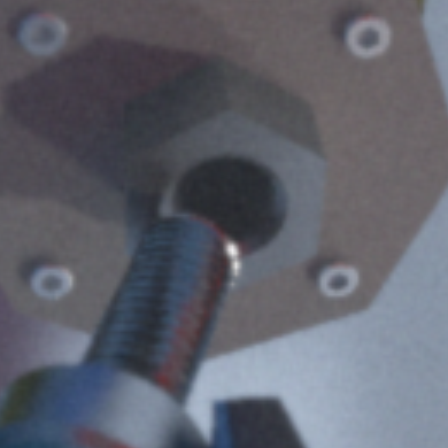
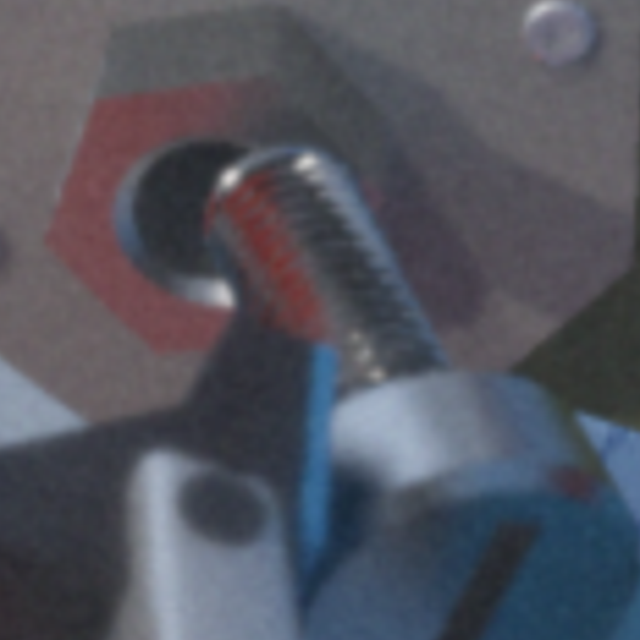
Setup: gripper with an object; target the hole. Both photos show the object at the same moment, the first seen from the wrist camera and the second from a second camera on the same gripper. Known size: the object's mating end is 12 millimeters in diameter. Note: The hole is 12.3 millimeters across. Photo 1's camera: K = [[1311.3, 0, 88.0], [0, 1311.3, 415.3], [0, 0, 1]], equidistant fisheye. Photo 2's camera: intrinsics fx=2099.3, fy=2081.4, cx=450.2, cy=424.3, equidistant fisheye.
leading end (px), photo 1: (189, 254)
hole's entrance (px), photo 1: (224, 208)
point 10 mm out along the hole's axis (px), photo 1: (232, 259)
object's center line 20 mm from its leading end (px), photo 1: (142, 362)
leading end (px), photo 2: (280, 208)
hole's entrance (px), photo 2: (211, 220)
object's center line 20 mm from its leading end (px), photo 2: (356, 375)
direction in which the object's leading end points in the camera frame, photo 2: [-0.31, -0.63, 0.71]
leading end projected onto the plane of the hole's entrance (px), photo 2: (282, 189)
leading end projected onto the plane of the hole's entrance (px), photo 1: (188, 239)
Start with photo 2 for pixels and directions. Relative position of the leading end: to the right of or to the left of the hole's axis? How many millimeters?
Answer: 5.0 mm right
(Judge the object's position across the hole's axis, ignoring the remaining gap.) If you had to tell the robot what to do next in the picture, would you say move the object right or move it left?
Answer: I'd say move it left.
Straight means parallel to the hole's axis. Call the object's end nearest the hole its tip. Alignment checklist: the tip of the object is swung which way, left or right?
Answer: left
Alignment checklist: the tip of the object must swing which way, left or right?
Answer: right
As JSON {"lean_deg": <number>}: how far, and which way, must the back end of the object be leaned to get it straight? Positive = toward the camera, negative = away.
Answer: {"lean_deg": 4}
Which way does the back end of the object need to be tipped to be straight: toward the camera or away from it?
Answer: The back end needs to be tipped toward the camera.
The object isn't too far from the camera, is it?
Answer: No, it isn't.
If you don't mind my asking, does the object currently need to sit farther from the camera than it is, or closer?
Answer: farther
